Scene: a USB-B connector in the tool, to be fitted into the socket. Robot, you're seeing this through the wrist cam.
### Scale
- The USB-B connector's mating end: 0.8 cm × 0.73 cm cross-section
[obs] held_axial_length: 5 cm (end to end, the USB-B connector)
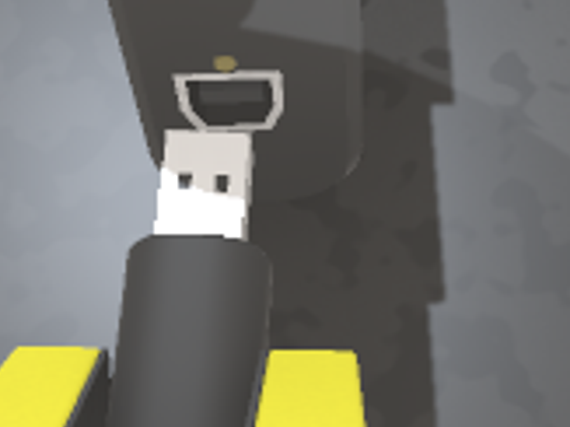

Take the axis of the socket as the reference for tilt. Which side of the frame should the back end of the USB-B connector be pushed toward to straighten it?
Right

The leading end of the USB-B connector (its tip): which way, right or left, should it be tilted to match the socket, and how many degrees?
Left, 5.3°

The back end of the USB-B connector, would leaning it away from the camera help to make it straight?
No

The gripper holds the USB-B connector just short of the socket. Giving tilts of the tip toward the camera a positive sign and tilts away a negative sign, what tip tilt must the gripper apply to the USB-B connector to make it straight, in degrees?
-4.0°

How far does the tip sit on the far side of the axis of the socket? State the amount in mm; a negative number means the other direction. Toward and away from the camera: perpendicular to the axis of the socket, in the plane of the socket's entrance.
-2.0

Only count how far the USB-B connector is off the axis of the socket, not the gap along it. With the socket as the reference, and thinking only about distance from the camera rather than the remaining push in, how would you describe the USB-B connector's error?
Closer to the camera than the target

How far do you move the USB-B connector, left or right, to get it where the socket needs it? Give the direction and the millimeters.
1.9 mm right

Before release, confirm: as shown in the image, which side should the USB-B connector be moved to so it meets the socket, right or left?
Right

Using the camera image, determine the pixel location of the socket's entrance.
x=231, y=102

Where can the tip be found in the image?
x=212, y=149

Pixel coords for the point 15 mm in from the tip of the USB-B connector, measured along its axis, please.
x=198, y=287

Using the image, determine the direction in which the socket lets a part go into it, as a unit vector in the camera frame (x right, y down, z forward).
[-0.05, -0.92, 0.39]

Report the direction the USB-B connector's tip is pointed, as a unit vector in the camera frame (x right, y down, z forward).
[0.05, -0.94, 0.33]

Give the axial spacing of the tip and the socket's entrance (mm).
7.0

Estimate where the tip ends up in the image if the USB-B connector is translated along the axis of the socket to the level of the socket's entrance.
x=212, y=90
